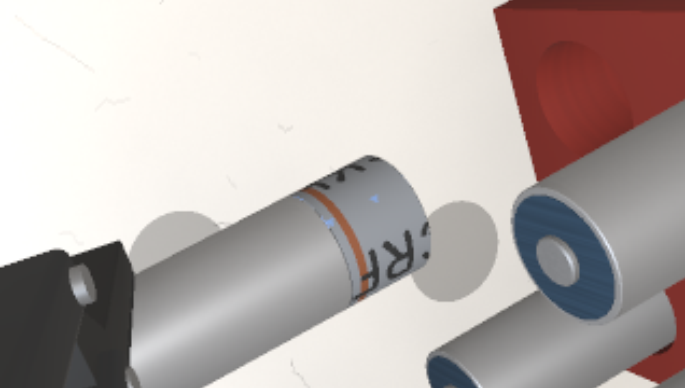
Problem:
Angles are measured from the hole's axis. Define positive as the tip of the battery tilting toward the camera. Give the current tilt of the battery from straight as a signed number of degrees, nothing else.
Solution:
-3
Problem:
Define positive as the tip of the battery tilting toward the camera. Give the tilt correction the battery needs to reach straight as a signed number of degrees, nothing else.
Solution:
3
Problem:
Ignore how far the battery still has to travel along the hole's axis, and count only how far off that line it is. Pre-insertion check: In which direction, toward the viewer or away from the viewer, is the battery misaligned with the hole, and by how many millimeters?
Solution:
Toward the viewer, 0.9 mm
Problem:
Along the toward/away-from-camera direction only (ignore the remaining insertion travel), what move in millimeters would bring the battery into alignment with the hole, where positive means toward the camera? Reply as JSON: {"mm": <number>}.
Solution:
{"mm": -0.9}
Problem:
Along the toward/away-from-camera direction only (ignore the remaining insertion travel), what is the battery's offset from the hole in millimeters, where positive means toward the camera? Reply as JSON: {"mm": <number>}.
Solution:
{"mm": 0.9}
